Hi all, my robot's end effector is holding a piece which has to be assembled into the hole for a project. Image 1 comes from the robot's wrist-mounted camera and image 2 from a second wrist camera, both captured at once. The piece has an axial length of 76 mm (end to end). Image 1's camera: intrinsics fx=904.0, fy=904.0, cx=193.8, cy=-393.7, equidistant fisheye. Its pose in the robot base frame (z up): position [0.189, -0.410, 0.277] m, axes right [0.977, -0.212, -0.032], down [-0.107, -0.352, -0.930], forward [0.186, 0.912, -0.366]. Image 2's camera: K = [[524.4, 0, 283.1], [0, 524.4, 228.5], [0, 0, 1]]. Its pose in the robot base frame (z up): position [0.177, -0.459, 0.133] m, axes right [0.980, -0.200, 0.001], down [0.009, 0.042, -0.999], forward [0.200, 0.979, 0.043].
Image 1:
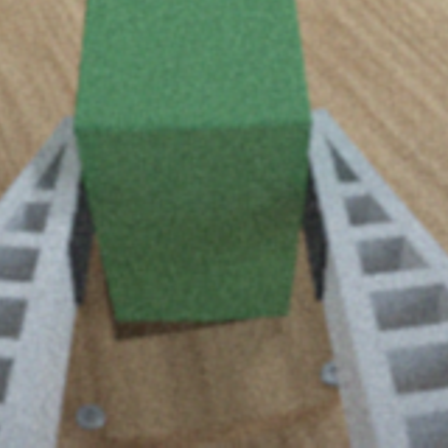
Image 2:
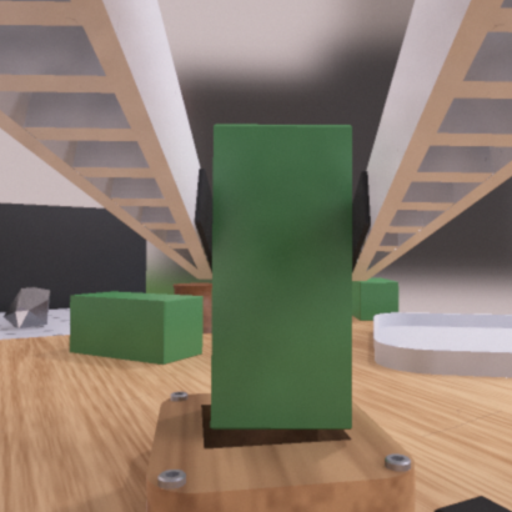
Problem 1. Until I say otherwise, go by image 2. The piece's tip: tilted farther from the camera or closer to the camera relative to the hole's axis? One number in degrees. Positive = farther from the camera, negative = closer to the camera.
0
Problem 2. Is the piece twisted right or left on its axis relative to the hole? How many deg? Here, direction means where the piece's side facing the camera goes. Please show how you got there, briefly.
Across its tip, its midline runs from (221, 408) to (341, 408)
Matched to the hole, that would run from (220, 411) to (339, 405)
So it's rolled about 10° left
So: Left, 10°
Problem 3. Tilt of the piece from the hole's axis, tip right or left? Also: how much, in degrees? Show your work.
Tip at (281, 408)
50 mm back along its center line: (282, 230)
If it were straight, that would be at (281, 230)
The difference has a component of 0.7 px right
At about 3.53 px/mm, that's 0.7 / 3.53 = 0.2 mm
Its rear end leans asin(0.2 / 50) = 0° that way
So: 0°
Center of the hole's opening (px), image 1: (185, 258)
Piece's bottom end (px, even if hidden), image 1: (201, 252)
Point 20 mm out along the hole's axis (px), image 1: (182, 216)
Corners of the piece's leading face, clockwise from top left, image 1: (125, 191), (274, 187), (286, 315), (120, 319)
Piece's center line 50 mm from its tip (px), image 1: (195, 130)
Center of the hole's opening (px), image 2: (269, 420)
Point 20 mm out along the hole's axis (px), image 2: (269, 348)
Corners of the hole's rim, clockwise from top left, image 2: (201, 404), (317, 399), (352, 439), (203, 449)
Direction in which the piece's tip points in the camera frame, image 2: [0.00, 1.00, -0.03]
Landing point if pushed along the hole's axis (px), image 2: (281, 420)
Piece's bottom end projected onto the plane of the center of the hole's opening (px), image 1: (202, 259)
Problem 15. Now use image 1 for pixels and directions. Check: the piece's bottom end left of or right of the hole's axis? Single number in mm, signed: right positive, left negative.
3.5
